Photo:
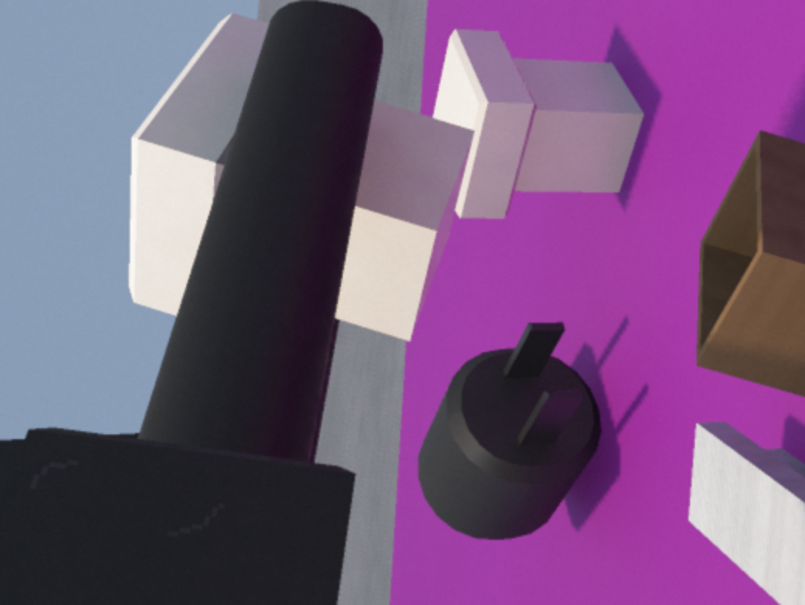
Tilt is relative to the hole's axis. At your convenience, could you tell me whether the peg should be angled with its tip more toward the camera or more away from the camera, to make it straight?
Away

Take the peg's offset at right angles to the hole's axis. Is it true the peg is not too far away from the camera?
Yes

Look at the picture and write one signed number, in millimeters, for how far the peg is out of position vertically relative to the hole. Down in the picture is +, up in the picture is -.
+7.4 mm

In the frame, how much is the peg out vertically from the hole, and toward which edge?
7.4 mm, toward the bottom edge

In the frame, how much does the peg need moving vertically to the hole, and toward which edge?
7.4 mm, toward the top edge
